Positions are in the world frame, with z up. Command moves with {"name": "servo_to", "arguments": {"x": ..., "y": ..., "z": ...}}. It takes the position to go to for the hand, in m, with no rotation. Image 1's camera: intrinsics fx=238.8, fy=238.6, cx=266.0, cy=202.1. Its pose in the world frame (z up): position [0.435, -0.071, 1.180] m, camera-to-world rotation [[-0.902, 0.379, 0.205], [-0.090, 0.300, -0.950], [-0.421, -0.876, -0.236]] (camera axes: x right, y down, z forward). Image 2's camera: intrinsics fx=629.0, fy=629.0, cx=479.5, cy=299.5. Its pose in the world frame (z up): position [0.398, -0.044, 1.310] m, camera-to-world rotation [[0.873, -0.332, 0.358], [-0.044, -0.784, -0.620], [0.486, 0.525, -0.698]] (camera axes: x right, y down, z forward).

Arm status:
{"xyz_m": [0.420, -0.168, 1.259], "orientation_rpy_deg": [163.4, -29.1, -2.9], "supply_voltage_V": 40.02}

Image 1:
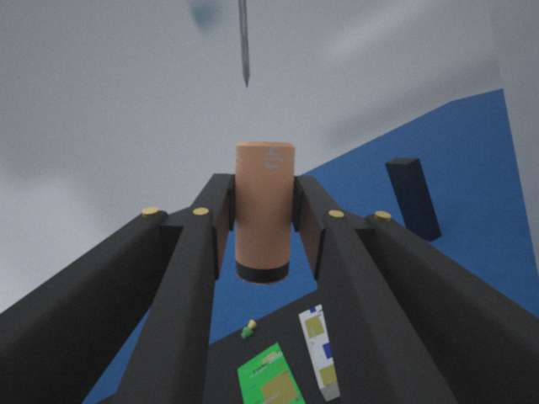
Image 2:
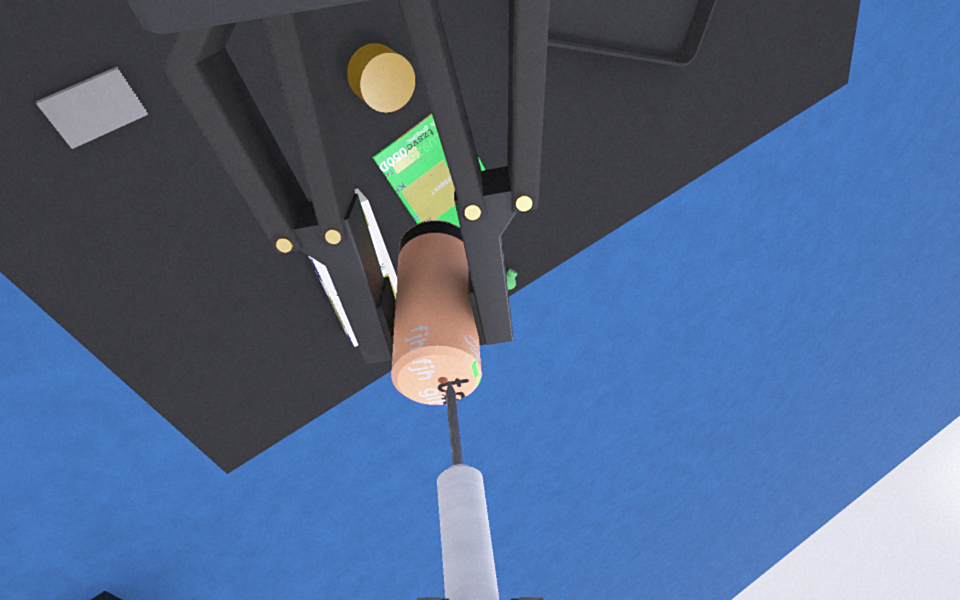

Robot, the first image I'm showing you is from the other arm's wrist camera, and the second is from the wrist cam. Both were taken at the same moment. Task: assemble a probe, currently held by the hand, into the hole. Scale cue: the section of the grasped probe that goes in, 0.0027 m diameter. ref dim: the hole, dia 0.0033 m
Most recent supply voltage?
40.02 V
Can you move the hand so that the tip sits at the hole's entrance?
{"name": "servo_to", "arguments": {"x": 0.426, "y": -0.188, "z": 1.239}}
